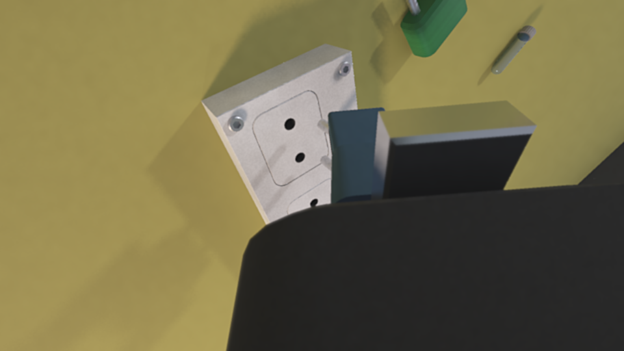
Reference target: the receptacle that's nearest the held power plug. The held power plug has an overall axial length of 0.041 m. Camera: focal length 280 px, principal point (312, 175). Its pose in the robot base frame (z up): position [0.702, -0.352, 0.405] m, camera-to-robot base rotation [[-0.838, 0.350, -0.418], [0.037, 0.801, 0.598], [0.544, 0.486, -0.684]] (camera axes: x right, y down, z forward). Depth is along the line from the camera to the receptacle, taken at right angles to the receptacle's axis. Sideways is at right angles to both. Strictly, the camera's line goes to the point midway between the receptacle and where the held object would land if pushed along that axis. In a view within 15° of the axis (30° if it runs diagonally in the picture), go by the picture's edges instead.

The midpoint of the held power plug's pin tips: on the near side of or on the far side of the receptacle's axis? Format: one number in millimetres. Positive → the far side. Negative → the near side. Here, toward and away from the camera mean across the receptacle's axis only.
4.7

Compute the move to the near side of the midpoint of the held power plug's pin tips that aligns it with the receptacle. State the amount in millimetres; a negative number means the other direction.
4.7

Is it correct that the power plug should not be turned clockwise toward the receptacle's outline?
Yes

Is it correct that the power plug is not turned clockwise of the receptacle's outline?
No

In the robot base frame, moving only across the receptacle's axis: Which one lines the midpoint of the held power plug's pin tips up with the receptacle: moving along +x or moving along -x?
+x

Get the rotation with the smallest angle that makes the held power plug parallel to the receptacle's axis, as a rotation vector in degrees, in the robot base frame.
[2, 1, 0]

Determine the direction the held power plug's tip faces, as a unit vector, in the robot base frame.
[0.02, -0.04, -1.00]

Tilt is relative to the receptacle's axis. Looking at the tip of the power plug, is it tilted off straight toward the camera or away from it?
Toward

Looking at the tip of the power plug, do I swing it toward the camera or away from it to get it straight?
Away

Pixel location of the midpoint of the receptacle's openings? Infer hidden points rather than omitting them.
(295, 141)

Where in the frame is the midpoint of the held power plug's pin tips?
(322, 142)

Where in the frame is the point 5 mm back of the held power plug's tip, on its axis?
(328, 147)

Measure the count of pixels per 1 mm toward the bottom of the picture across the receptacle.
2.2

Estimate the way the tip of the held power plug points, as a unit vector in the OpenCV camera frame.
[-0.56, -0.51, 0.65]

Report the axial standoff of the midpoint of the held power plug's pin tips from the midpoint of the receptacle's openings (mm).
9.3

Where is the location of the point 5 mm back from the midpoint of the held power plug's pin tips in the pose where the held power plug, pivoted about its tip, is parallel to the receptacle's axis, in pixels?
(328, 146)

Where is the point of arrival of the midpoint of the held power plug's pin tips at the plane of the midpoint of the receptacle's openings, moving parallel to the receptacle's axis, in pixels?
(310, 134)

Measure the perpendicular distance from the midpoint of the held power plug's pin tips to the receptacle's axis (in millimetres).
8.5
